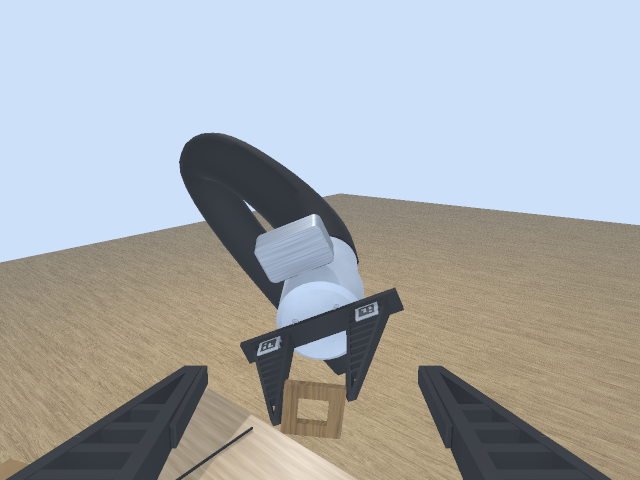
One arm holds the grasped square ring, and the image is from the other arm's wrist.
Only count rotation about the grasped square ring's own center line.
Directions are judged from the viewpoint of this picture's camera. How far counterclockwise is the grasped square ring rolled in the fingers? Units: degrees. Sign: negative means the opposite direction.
-28
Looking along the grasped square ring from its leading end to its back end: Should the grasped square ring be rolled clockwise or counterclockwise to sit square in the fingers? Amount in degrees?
28° counterclockwise
